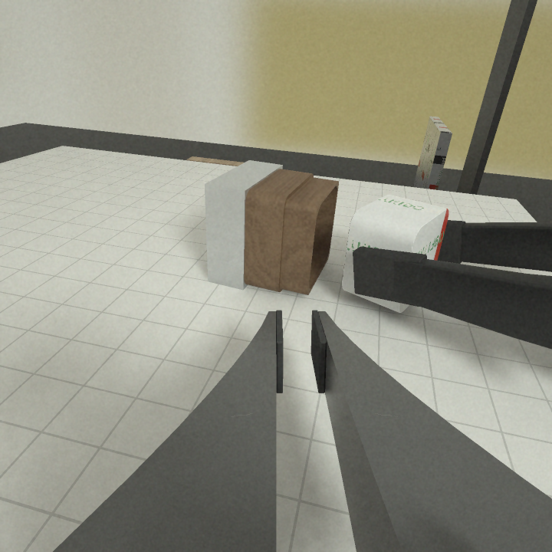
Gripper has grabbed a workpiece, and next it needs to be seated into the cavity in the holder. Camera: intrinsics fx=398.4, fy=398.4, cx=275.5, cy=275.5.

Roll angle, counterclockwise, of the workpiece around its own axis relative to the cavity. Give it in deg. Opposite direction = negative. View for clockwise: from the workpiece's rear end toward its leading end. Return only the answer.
0.0
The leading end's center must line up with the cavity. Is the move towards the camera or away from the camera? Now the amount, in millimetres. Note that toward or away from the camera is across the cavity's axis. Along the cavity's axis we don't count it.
Hard to tell from this view: somewhere between 13.0 mm towards and 0.0 mm. I'd look again from closer, or from another side.
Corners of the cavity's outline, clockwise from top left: [338, 182], [328, 257], [307, 294], [317, 208]
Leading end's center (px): [367, 242]
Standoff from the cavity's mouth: 23.7 mm
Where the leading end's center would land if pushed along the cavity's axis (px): [325, 234]
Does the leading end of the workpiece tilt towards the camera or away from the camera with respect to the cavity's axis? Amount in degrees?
Away, 18.6°
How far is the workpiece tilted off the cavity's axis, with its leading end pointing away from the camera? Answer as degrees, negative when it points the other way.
18.6
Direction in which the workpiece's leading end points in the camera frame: [-0.77, -0.33, 0.54]
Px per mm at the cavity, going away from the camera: 0.3
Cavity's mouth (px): [323, 236]
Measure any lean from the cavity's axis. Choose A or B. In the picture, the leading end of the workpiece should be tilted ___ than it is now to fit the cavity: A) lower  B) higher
A
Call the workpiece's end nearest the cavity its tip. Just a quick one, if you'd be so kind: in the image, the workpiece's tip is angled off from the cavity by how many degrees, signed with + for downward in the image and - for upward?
-6.7°
